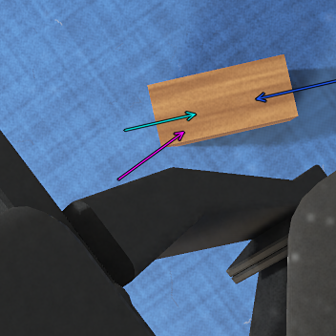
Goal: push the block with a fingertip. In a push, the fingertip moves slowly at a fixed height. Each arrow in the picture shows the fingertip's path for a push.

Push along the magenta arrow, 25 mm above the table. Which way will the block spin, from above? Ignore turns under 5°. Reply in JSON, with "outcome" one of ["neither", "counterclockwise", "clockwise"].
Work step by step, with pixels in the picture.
The push goes from (118, 179) to (183, 132).
In the picture, it goes mostly right.
The center of mass is at (225, 104).
The push's line passes through the center of mass.
Pushing right, through the center of mass, slides it with almost no turn.
Answer: {"outcome": "neither"}
